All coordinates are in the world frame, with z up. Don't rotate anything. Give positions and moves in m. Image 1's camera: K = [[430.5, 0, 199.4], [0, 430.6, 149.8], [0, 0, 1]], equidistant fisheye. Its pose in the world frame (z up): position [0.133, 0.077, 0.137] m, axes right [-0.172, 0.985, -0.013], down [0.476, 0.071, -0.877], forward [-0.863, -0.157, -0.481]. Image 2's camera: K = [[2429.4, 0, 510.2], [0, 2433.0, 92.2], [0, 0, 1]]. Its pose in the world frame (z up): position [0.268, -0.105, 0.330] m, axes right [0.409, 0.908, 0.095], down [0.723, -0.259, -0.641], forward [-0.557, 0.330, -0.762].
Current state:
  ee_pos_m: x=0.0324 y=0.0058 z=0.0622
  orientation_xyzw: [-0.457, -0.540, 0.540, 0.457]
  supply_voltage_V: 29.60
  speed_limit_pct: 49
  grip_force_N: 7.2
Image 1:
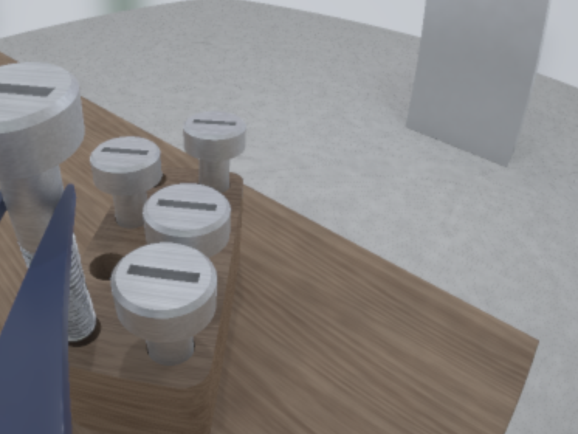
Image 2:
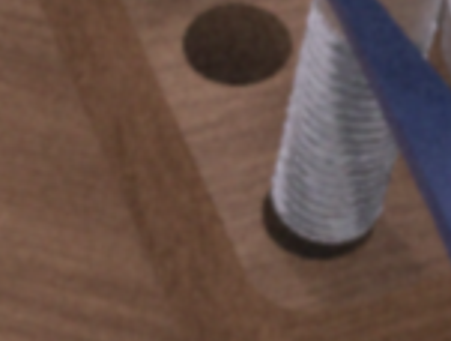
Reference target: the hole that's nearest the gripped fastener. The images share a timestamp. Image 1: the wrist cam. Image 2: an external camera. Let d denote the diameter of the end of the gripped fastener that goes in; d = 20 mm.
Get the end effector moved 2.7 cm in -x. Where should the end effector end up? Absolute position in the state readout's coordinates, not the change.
x=0.0054 y=0.0058 z=0.0622
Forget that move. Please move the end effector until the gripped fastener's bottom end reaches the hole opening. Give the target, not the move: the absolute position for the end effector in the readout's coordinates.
x=0.0302 y=0.0055 z=0.0549
